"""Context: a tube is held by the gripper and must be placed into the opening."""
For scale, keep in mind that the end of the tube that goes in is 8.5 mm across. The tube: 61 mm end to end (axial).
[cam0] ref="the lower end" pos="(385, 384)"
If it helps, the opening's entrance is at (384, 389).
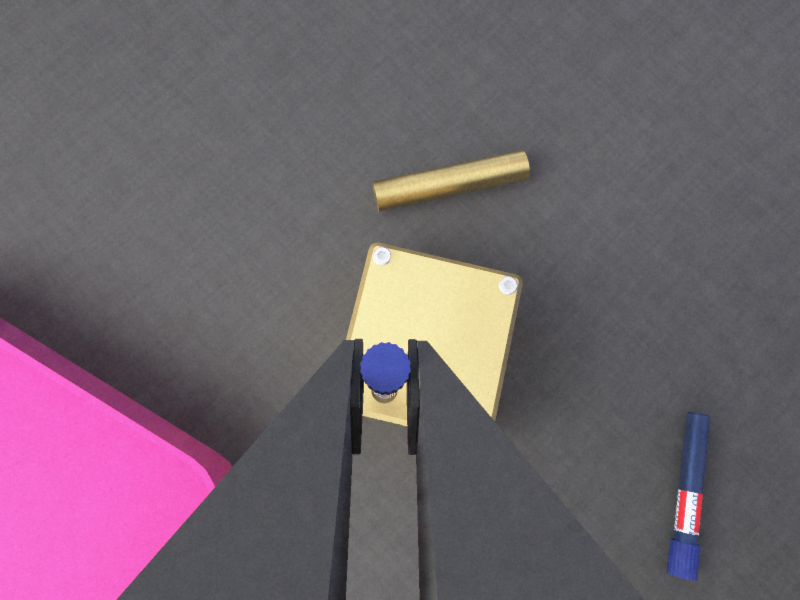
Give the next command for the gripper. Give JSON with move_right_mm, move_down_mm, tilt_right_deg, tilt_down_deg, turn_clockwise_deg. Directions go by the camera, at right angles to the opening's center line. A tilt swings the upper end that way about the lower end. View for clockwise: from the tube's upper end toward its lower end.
{"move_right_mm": -0.3, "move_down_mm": 0.1, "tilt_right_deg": 0, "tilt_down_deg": 0, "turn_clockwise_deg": 0}
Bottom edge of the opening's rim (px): (384, 403)
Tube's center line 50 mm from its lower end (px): (385, 371)
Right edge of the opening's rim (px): (397, 389)
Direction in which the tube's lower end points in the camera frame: [-0.02, 0.19, 0.98]
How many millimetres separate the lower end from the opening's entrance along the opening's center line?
Can't tell exactly when looking along the axis: probably 8 to 31 mm. A look from the side would settle it.
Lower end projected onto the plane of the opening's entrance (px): (385, 389)
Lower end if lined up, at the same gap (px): (384, 385)
